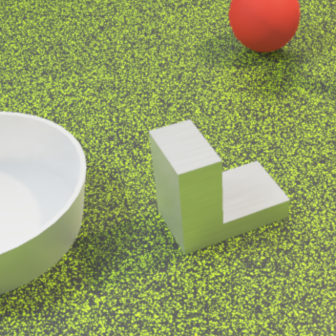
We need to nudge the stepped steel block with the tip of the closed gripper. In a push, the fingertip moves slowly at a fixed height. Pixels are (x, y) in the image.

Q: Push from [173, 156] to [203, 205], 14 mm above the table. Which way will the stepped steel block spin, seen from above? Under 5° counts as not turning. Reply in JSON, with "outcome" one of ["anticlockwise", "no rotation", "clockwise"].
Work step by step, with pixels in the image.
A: In the image, it goes mostly down.
The center of mass is at [204, 191]. Projected to the push's height, it's at [205, 206].
The push's line passes through the center of mass.
Pushing down, through the center of mass, slides it with almost no turn.
Answer: {"outcome": "no rotation"}
